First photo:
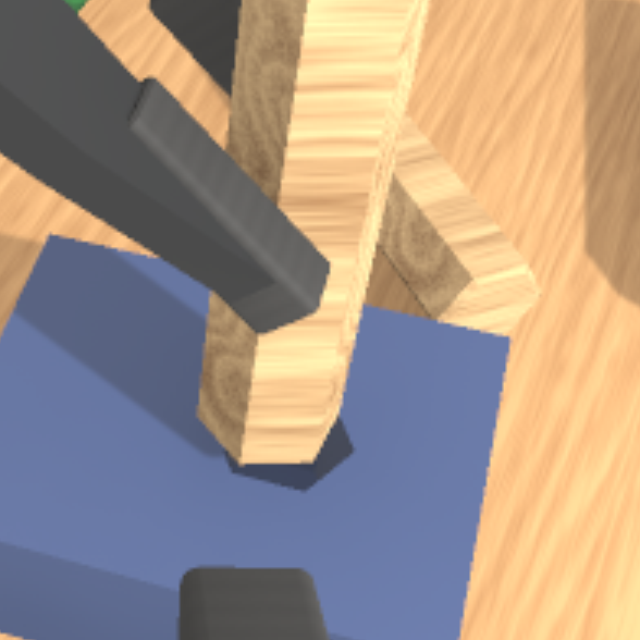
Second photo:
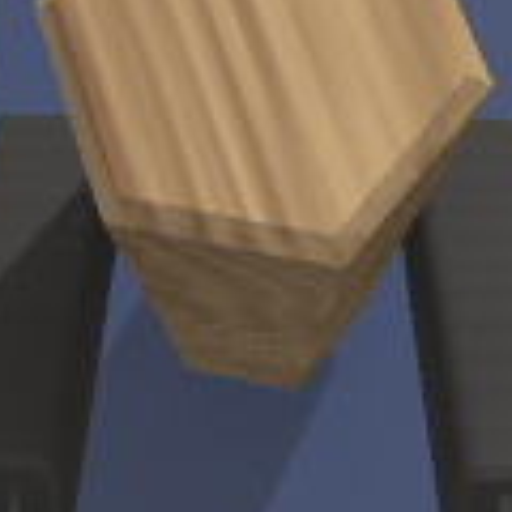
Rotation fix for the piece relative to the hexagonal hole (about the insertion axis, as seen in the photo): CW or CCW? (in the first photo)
CW

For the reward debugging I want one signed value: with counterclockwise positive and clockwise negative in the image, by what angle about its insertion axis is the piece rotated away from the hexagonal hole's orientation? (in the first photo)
20.1°

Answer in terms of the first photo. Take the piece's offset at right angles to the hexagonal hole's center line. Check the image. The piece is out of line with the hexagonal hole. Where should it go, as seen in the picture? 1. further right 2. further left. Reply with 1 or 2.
1

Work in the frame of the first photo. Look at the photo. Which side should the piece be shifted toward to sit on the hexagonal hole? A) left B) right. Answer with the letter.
B
